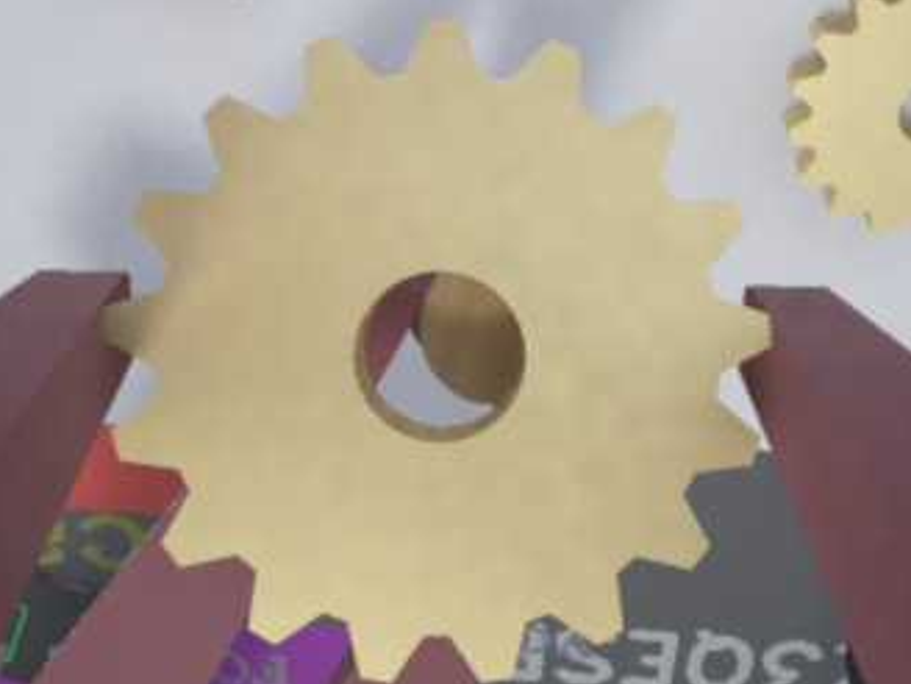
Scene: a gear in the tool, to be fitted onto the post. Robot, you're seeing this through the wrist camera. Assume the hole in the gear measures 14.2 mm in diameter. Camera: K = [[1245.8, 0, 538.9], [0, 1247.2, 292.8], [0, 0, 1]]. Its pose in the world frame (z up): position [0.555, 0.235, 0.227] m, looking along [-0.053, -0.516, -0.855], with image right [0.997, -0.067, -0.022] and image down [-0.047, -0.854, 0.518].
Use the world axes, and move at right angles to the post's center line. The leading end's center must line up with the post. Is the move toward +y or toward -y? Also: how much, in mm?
1 mm +y

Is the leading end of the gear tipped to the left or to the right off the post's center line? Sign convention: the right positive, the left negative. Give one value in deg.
2

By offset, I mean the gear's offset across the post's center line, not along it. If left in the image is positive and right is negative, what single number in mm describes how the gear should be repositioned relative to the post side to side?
-5 mm

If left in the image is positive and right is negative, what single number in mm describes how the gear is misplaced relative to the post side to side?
+5 mm

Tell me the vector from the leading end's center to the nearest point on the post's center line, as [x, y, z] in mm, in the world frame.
[4.6, 0.7, -1.0]

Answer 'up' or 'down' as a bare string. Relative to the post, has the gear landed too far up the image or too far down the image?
down

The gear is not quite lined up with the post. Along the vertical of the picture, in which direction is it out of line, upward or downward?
Downward

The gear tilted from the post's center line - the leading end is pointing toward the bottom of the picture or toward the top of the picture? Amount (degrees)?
1° down

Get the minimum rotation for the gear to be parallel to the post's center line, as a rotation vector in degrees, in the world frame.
[1, 1, -1]
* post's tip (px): [494, 330]
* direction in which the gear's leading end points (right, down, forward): [-0.04, -0.05, 1.00]
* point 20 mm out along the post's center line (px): [503, 356]
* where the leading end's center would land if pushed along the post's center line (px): [444, 345]
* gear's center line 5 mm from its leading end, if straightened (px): [443, 353]
